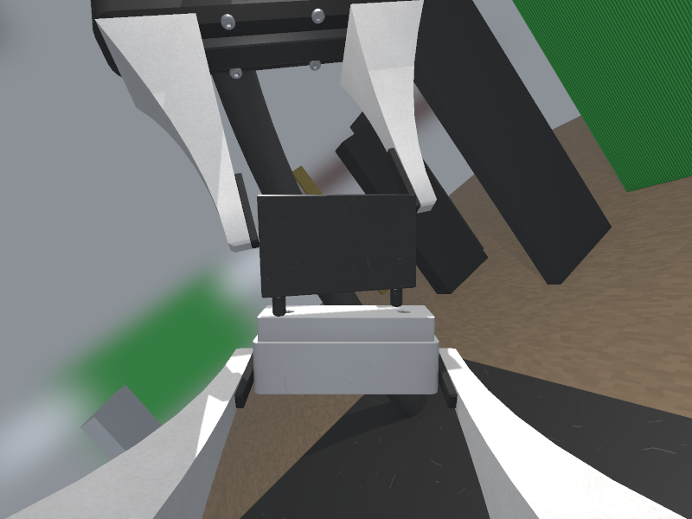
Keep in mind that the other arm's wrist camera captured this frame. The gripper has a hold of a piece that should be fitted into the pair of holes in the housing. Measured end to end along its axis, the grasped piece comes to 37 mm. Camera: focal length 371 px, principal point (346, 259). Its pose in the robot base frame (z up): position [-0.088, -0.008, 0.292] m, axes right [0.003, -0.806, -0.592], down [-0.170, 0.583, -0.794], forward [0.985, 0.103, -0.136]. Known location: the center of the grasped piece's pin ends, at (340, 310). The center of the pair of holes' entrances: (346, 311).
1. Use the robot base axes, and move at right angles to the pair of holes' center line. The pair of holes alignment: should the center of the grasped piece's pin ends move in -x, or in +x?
+x
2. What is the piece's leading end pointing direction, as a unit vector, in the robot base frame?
[-0.06, 0.57, -0.82]
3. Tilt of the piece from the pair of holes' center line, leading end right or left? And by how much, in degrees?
right, 1 degree
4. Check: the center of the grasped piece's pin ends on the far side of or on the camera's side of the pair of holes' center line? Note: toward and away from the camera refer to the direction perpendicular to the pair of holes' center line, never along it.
camera's side
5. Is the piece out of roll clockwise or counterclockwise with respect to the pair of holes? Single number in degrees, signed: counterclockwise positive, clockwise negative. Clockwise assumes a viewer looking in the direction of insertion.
14
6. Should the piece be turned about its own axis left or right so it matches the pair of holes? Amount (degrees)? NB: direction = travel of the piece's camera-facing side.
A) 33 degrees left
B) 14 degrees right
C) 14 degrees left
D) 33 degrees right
C
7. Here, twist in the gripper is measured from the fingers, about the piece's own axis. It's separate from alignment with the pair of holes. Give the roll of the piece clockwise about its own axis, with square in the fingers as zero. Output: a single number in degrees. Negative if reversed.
2
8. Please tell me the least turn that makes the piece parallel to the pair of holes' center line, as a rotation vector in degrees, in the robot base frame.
[1, 0, 0]
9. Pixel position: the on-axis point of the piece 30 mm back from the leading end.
(338, 216)
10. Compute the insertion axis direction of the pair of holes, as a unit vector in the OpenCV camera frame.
[0.00, 0.99, 0.11]
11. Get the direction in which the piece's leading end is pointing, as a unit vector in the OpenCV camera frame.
[0.02, 0.99, 0.11]
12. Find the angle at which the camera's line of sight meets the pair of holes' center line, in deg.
76 degrees
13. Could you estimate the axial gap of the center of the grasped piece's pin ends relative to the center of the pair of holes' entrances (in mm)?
1 mm
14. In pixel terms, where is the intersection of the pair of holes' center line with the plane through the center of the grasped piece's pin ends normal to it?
(346, 308)
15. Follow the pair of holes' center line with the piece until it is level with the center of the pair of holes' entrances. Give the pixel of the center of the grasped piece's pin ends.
(340, 313)
